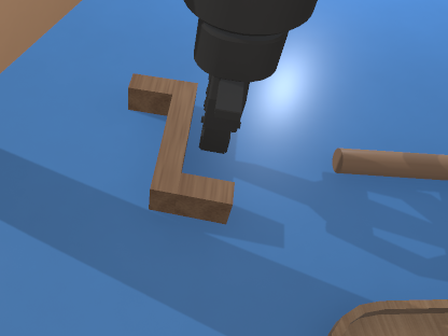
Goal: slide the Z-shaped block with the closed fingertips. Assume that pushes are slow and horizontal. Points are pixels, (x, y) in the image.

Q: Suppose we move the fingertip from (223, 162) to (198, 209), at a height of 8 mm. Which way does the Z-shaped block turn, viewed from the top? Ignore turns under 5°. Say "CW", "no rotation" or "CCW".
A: CW
